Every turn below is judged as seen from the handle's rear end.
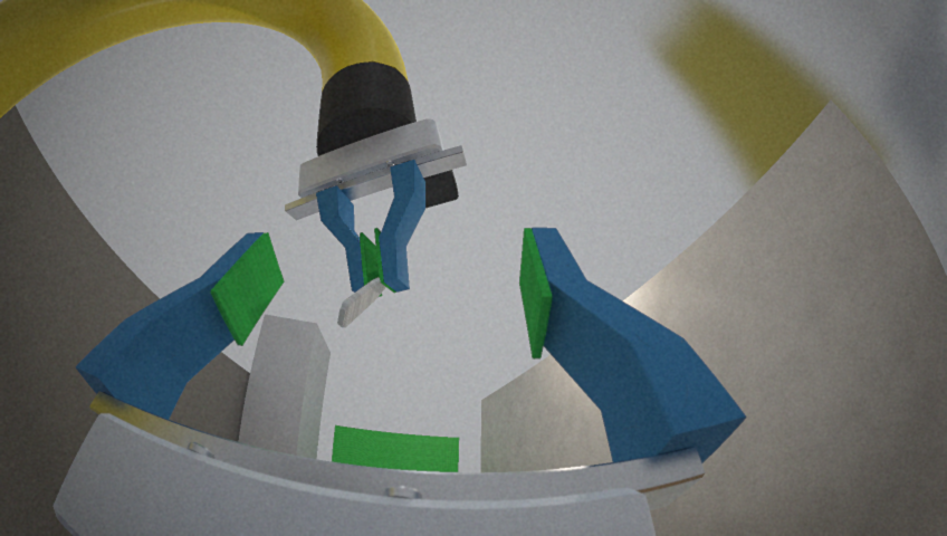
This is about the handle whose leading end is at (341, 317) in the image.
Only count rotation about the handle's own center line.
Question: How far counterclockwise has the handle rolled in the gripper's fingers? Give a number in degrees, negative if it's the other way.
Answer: 32
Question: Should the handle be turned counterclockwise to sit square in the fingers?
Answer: no
